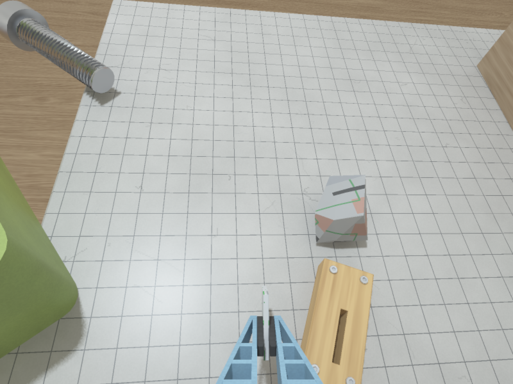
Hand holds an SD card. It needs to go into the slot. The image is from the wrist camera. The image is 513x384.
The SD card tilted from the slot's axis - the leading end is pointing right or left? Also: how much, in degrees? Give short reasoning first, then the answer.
Leading end at (264, 311)
30 mm back along its center line: (266, 325)
If it were straight, that would be at (273, 296)
The difference has a component of 7.6 px left
At about 2.53 px/mm, that's 7.6 / 2.53 = 3.0 mm
Its rear end leans asin(3.0 / 30) = 6° that way, so its leading end points right
Final answer: Right, 6 deg
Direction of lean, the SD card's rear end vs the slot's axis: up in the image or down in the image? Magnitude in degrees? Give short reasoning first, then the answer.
Leading end at (264, 311)
30 mm back along its center line: (266, 325)
If it were straight, that would be at (273, 296)
The difference has a component of 28.6 px down in the image
At about 2.65 px/mm, that's 28.6 / 2.65 = 10.8 mm
Its rear end leans asin(10.8 / 30) = 21° that way, so its leading end points up in the image
Final answer: Down, 21 deg
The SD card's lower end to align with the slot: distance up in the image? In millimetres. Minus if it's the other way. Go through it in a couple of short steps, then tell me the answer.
Leading end at (264, 311), slot at (340, 335)
Gap along the axis ≈ 4.5 mm
Pushed straight in, it lands at (262, 313)
Its miss has a component of 20.7 px up in the image
Scale that way ≈ 2.17 px/mm
Offset = 20.7 / 2.17 = 9.5 mm
Final answer: -9.5
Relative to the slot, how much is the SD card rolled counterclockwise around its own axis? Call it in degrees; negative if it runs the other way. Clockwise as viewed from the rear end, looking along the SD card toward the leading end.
19
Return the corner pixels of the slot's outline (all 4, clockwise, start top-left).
(340, 308), (347, 311), (339, 365), (332, 362)
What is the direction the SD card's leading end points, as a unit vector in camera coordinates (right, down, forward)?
[0.00, 0.17, 0.99]
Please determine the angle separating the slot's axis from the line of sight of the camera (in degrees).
21 deg
